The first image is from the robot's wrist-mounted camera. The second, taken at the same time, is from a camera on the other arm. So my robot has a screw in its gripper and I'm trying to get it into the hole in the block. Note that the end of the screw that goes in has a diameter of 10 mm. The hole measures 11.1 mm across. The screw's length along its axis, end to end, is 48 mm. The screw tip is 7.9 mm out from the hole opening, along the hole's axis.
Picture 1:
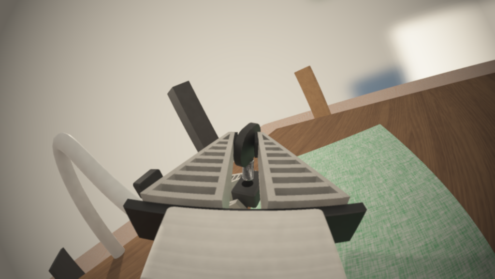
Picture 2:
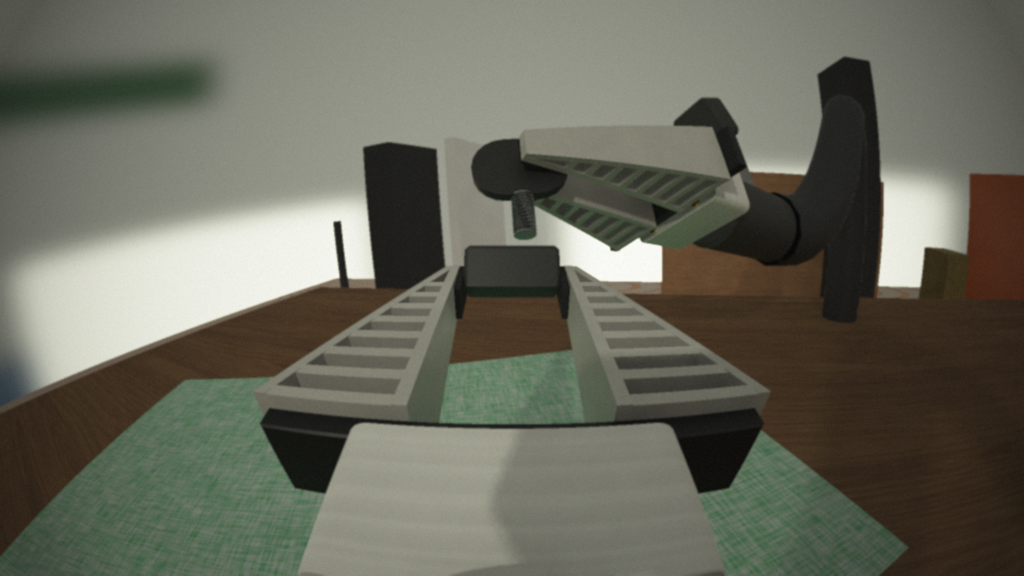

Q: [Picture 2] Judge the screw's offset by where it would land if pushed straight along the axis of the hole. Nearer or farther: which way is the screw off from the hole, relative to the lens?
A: Farther
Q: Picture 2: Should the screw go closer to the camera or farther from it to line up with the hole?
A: Closer
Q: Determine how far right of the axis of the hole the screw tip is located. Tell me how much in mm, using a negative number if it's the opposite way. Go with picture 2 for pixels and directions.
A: 1.2
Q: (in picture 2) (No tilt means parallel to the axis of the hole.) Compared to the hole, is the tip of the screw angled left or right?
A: Right.
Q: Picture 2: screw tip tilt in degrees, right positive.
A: 3
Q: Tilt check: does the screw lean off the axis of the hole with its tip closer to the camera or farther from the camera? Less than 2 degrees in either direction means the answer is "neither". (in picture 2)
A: Closer
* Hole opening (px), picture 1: (247, 183)
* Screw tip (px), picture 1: (247, 177)
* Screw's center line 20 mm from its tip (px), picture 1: (248, 158)
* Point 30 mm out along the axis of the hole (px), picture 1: (243, 155)
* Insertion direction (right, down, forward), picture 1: [0.10, 0.89, 0.44]
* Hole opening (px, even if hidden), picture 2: (522, 252)
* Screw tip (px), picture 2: (525, 235)
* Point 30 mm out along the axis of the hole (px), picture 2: (521, 185)
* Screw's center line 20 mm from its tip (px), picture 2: (521, 193)
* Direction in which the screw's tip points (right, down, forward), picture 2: [0.06, 0.95, -0.31]
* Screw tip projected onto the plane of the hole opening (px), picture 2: (525, 254)
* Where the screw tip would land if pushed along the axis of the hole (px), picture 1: (248, 184)
